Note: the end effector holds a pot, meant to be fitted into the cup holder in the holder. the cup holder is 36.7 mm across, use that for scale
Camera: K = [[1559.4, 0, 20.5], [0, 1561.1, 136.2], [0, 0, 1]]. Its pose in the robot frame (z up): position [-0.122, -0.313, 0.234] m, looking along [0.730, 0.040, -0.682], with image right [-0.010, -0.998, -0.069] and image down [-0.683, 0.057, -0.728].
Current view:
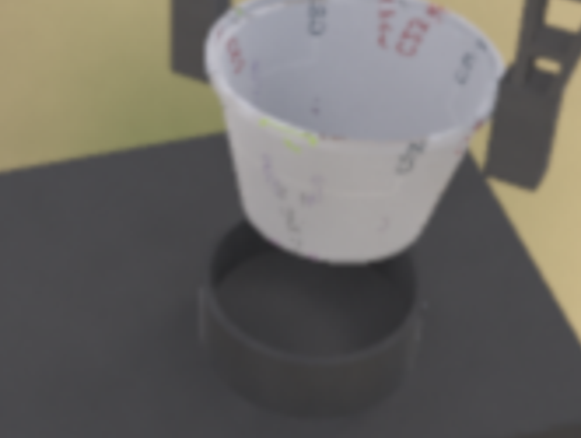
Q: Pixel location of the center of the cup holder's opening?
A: (312, 276)
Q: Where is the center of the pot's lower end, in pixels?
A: (333, 203)
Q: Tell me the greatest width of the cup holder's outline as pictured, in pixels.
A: 208
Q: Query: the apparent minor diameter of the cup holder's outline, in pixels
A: 152
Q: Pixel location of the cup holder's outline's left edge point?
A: (210, 265)
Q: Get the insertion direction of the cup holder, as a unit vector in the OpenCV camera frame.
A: [0.07, 0.73, 0.68]
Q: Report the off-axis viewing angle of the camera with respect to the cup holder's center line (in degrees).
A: 42
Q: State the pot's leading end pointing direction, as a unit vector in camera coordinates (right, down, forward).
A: [0.00, 0.81, 0.59]
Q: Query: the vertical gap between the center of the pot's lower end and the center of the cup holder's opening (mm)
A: 13
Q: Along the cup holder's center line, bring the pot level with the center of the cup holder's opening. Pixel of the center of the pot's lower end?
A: (328, 252)
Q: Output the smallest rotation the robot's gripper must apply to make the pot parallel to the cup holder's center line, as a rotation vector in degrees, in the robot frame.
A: [-4, -7, 0]
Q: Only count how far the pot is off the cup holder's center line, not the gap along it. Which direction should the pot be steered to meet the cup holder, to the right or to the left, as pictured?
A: It should be steered to the left.
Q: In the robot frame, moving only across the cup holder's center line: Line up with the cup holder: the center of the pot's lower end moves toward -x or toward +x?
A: -x
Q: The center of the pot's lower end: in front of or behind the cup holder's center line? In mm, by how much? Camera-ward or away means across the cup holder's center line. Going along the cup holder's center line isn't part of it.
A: 6 mm behind
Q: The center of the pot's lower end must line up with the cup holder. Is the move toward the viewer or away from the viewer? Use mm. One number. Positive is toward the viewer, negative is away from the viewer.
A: 6
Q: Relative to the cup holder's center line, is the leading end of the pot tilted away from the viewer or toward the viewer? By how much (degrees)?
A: 8° toward
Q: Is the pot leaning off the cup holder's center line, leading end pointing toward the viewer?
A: Yes
